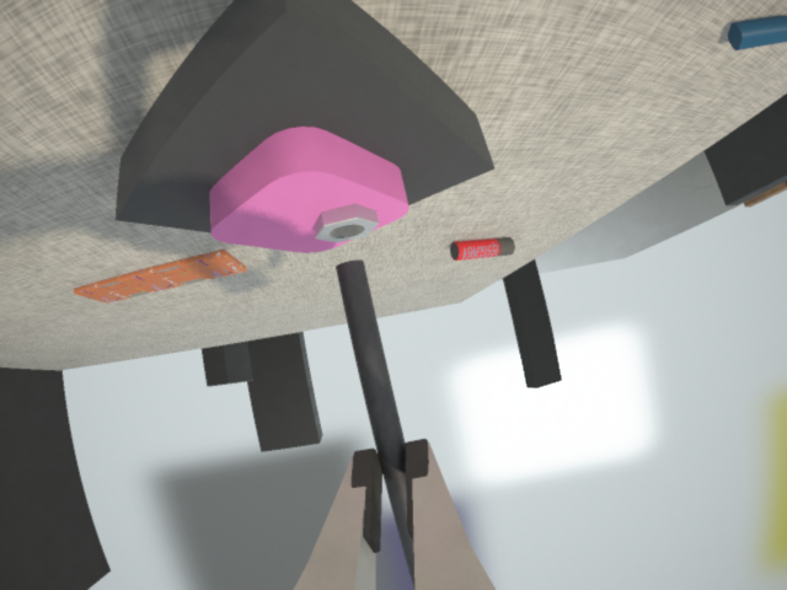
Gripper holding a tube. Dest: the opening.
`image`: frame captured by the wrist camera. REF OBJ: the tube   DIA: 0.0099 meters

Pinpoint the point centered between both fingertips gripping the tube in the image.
(393, 454)
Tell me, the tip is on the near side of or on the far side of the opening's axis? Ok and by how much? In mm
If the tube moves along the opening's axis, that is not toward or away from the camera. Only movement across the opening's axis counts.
Far side, 0.3 mm
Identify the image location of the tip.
(349, 264)
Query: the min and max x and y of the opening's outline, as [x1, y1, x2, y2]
[329, 224, 364, 238]
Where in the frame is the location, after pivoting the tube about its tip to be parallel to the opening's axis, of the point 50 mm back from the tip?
(377, 410)
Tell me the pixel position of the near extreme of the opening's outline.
(345, 225)
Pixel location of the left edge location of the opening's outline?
(329, 234)
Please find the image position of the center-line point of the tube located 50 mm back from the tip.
(382, 409)
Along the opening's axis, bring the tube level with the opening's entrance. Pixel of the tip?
(344, 232)
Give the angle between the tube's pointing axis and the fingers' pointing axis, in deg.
60°
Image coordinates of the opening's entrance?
(347, 231)
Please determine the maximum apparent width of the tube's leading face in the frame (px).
29 px
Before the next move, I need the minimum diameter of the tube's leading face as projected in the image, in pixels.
7 px
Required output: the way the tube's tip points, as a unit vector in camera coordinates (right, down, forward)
[-0.22, -0.96, 0.14]
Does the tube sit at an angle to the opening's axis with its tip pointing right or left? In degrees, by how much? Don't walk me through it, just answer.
Left, 2°
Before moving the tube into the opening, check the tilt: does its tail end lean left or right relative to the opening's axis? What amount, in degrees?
Right, 2°
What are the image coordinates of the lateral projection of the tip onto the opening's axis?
(352, 263)
